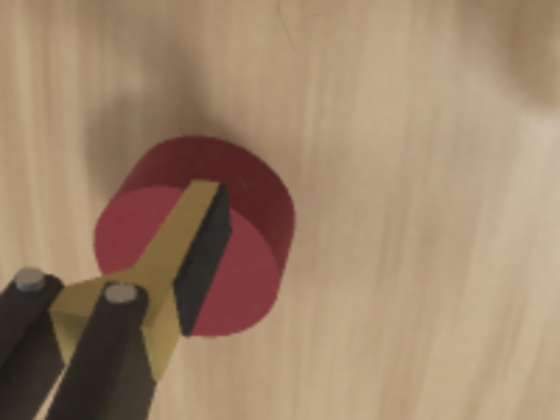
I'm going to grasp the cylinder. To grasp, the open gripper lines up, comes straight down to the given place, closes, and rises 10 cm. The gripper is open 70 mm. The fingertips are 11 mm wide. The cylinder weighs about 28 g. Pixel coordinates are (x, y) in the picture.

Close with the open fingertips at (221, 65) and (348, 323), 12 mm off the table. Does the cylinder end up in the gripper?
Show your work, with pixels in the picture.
Way in: clear.
The fingers overlap it by 11 mm from their tips.
They only catch its edge, so the first finger pushes it aside.
Answer: No
